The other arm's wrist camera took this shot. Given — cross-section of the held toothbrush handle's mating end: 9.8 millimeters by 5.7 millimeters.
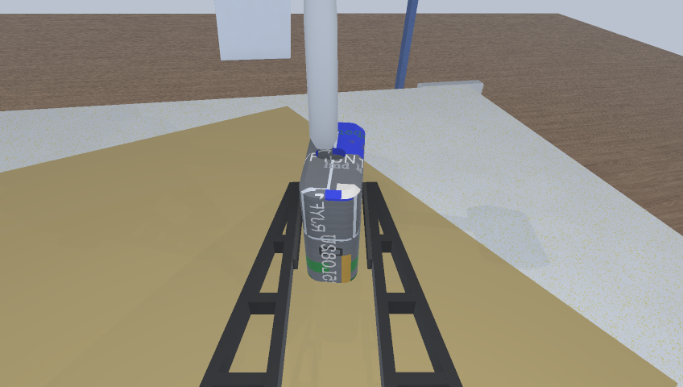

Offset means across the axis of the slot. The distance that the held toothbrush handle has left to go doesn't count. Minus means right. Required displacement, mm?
-2.2 mm
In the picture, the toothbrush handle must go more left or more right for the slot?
More right
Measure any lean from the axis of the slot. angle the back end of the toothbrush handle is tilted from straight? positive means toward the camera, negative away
-7°
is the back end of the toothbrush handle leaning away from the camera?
yes
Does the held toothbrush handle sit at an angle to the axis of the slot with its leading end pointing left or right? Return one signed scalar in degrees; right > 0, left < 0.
0
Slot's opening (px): [330, 153]
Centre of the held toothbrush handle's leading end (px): [324, 147]
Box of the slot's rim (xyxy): [315, 147, 345, 159]
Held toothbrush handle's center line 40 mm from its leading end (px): [320, 26]
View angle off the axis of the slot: 53°
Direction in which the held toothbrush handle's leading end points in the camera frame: [0.01, 0.80, 0.60]
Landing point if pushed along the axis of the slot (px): [324, 154]
